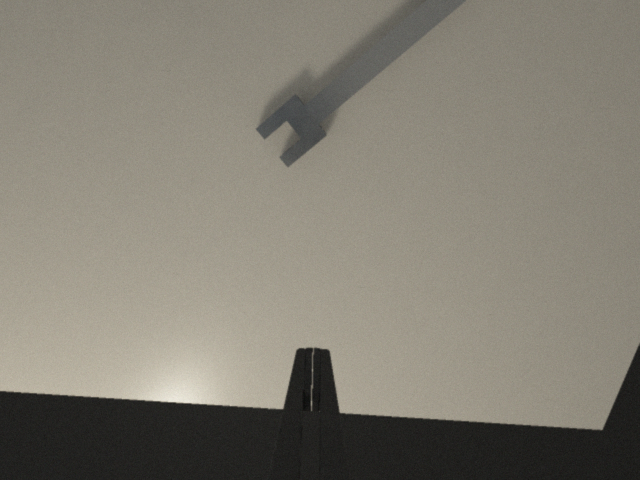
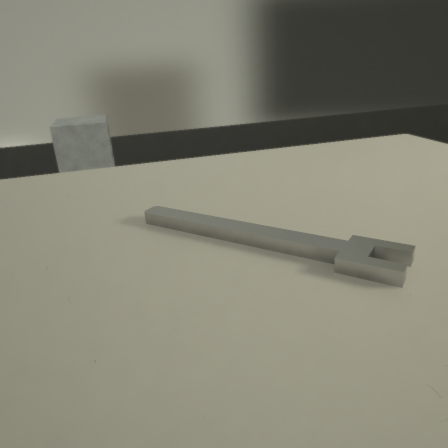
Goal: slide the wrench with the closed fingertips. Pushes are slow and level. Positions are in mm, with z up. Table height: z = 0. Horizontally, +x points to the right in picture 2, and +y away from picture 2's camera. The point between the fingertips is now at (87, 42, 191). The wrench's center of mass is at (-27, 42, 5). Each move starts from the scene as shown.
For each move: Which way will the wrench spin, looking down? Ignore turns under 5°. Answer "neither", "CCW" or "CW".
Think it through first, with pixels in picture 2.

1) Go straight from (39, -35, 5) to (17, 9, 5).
Center of mass: (268, 237)
Path: (411, 294) to (345, 256)
Looking along the push, its line passes 24 mm right of the center of mass.
Pushing on the right turns it counterclockwise.
Answer: CCW

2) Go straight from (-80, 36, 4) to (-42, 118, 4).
Center of mass: (268, 237)
Path: (192, 245) to (242, 202)
Looking along the push, its line passes 46 mm left of the center of mass.
Pushing on the left turns it clockwise.
Answer: CW

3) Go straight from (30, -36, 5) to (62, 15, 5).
Center of mass: (268, 237)
Path: (394, 294) to (414, 248)
Looking along the push, its line passes 90 mm right of the center of mass.
Pushing on the right turns it counterclockwise.
Answer: CCW

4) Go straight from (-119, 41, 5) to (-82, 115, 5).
Center of mass: (268, 237)
Path: (136, 245) to (196, 205)
Looking along the push, its line passes 82 mm left of the center of mass.
Pushing on the left turns it clockwise.
Answer: CW

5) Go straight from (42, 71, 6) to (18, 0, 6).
Center of mass: (268, 237)
Path: (357, 216) to (351, 261)
Looking along the push, its line passes 56 mm left of the center of mass.
Pushing on the left turns it clockwise.
Answer: CW

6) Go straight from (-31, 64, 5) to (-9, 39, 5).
Center of mass: (268, 237)
Path: (261, 225) to (296, 238)
Looking along the push, its line passes 12 mm left of the center of mass.
The fingertip meets that side 73° from head-on, so it slides along it, and the force ends up near the center of mass.
Answer: neither

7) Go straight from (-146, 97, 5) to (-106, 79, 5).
Center of mass: (268, 237)
Path: (117, 217) to (163, 223)
The line of the push goes through the center of mass.
That leaves almost no lever to turn it.
Answer: neither

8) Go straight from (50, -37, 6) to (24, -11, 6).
Center of mass: (268, 237)
Path: (435, 293) to (367, 270)
The line of the push goes through the center of mass.
That leaves almost no lever to turn it.
Answer: neither
